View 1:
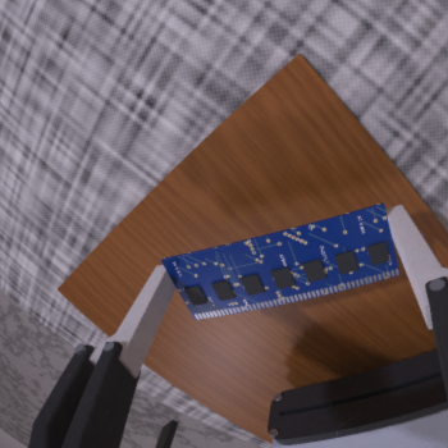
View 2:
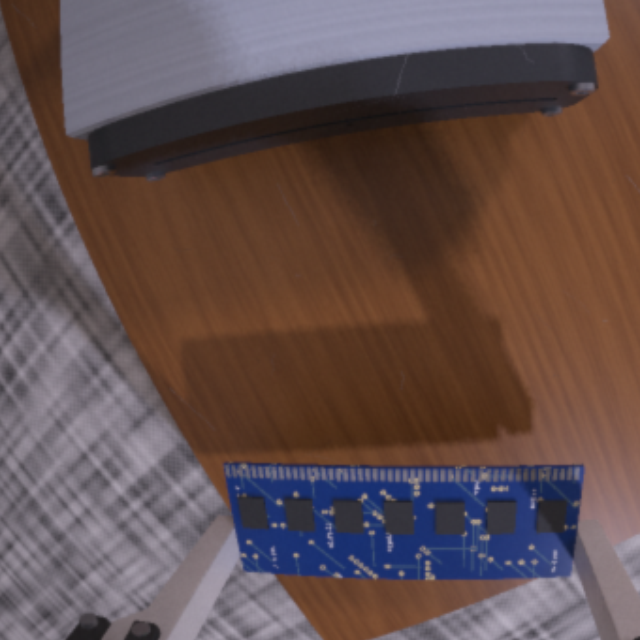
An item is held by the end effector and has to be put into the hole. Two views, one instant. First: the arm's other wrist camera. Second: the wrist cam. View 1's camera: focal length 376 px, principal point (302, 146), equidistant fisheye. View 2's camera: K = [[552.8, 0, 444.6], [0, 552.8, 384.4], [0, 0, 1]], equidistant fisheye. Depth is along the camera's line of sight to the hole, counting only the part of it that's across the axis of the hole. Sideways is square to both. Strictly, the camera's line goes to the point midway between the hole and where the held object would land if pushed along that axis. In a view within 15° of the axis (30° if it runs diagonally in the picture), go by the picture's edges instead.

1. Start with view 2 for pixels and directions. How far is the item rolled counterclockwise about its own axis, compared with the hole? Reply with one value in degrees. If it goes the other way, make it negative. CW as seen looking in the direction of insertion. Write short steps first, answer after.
Across its leading end, its midline runs from (232, 462) to (574, 465)
Matched to the hole, that would run from (230, 466) to (572, 461)
So it's rolled about 3° counterclockwise
Answer: 3

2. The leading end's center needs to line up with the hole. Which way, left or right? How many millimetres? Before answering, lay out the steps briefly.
Leading end at (399, 466), hole at (346, 120)
Gap along the axis ≈ 88.5 mm
Pushed straight in, it lands at (346, 120)
Its miss has a component of 0.1 px right
Scale that way ≈ 4.24 px/mm
Offset = 0.1 / 4.24 = 0.0 mm
Answer: 0.0 mm

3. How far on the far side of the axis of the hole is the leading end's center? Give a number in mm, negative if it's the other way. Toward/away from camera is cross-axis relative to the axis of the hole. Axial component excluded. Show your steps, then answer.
View 2: leading end at (399, 466), hole at (346, 120)
View 1: leading end at (292, 301), hole at (356, 398)
Let g be the gap along the axis, d the offset away from view 2's camera, and s the offset to the right in view 2
s ≈ 0.0 mm
In view 2 it looks 86.7 mm out along the axis: 0.98 g + 0.19 d = 86.7
In view 1 it looks 52.5 mm out along the axis: 0.6 g + 0.7 d + 0.39 s = 52.5
Solving: g = 88.7 mm, d = -1.0 mm
Answer: -1.0

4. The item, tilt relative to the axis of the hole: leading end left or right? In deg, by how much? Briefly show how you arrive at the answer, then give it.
Leading end at (399, 466)
30 mm back along its center line: (403, 559)
If it were straight, that would be at (416, 558)
The difference has a component of 12.9 px left
At about 3.46 px/mm, that's 12.9 / 3.46 = 3.7 mm
Its rear end leans asin(3.7 / 30) = 7° that way, so its leading end points right
Answer: right, 7°
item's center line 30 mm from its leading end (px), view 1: (270, 249)
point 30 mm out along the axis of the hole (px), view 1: (338, 371)
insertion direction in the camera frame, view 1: [0.41, 0.87, 0.27]
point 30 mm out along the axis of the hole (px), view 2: (363, 242)
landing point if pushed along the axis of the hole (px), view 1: (356, 399)
